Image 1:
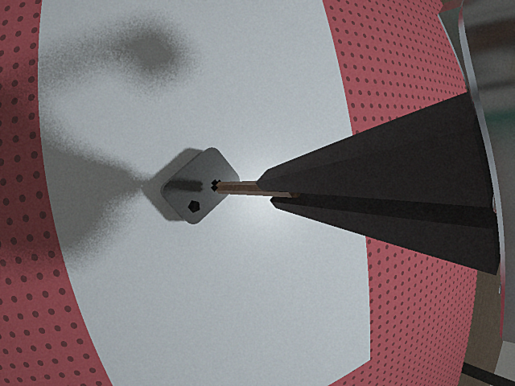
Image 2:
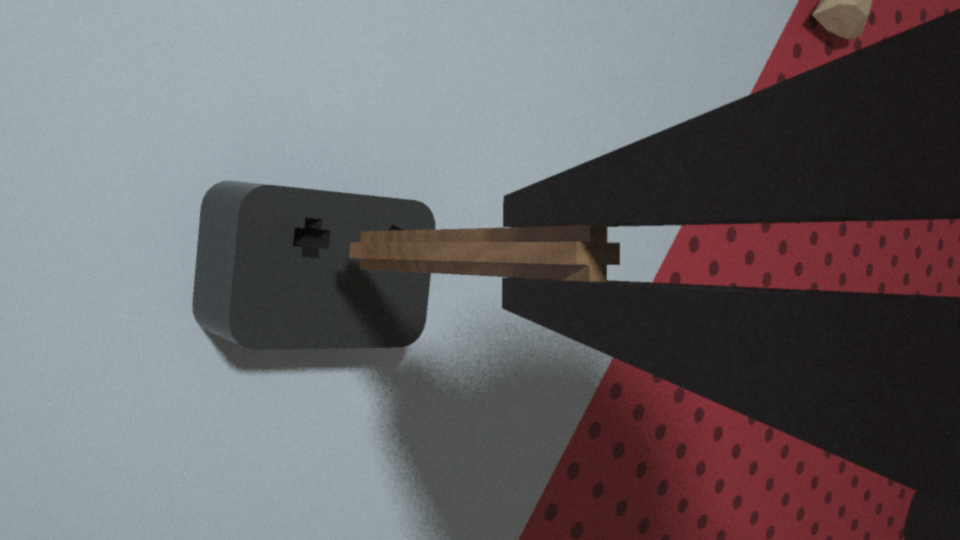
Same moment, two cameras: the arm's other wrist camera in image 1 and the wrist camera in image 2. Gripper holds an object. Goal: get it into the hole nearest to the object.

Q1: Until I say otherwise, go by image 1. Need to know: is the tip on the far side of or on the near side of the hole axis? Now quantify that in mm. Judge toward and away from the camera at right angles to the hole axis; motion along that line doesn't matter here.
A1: Near side, 3.0 mm
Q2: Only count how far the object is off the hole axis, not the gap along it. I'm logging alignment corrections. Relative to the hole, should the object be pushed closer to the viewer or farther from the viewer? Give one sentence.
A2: It should be pushed farther from the viewer.
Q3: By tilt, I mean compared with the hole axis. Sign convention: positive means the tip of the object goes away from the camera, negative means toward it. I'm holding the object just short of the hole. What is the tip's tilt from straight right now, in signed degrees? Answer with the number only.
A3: -8
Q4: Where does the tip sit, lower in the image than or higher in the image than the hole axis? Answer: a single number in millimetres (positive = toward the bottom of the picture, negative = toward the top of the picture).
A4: 1.6
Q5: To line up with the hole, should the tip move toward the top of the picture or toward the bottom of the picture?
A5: Up
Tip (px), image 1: [221, 187]
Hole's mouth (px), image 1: [216, 185]
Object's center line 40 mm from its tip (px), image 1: [249, 188]
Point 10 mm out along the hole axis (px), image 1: [220, 185]
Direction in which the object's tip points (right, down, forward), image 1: [-0.54, -0.02, 0.84]
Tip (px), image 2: [367, 250]
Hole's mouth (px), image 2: [312, 238]
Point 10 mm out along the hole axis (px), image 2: [332, 242]
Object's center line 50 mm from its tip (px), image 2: [484, 252]
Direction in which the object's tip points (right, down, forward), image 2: [-0.54, -0.02, 0.84]
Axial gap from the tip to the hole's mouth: 20.6 mm
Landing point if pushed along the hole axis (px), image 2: [323, 242]
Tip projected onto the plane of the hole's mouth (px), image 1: [213, 187]
